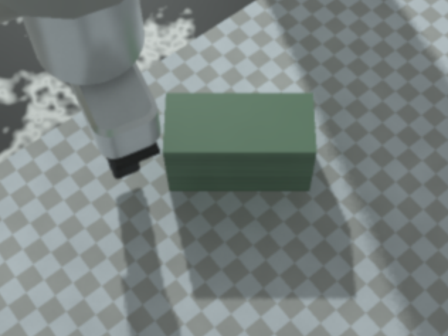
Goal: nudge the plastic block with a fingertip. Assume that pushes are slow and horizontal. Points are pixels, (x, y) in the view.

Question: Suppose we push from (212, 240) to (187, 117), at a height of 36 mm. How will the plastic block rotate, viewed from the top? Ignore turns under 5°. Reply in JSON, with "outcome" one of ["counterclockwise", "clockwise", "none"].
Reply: {"outcome": "clockwise"}
